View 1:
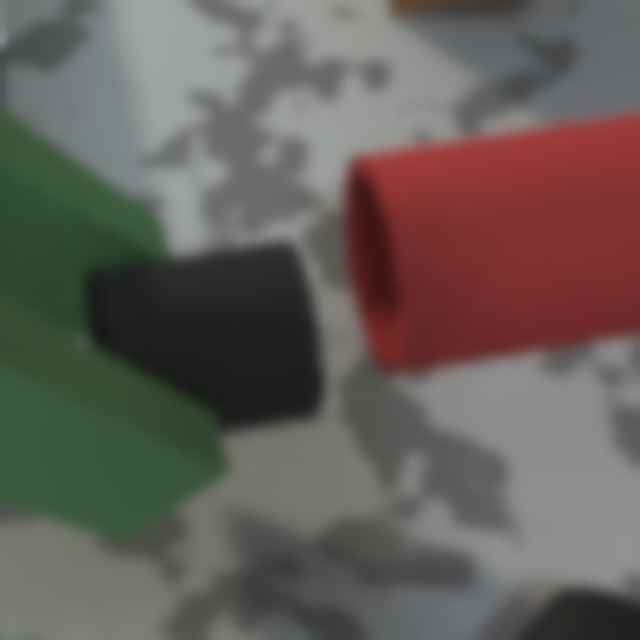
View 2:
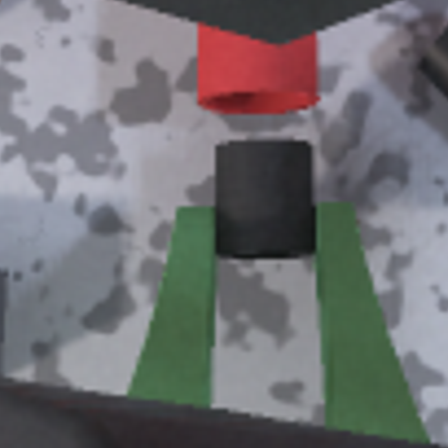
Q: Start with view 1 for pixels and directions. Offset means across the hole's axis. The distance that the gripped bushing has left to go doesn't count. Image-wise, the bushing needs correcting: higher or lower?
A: Higher
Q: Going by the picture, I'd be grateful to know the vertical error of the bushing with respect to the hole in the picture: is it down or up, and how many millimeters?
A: Down, 4.1 mm
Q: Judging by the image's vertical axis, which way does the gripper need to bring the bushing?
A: Up
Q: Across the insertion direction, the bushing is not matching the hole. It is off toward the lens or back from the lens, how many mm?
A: Back from the lens, 4.5 mm.
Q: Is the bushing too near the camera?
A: No
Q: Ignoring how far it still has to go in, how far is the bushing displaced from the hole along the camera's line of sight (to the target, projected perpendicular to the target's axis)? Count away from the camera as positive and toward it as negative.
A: +4.5 mm
